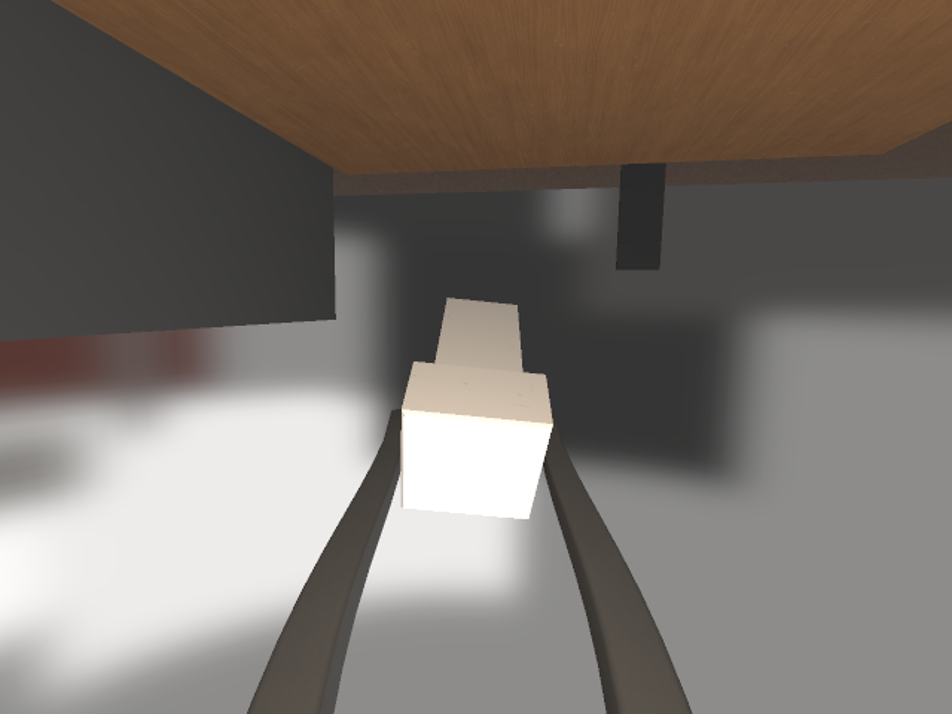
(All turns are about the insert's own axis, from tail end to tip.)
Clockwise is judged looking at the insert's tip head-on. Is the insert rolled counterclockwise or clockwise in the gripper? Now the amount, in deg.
6° counterclockwise

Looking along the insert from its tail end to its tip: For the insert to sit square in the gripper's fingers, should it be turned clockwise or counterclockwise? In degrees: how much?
6° counterclockwise

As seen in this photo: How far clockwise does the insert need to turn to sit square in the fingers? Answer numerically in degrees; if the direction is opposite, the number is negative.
-6

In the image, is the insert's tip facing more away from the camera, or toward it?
Away
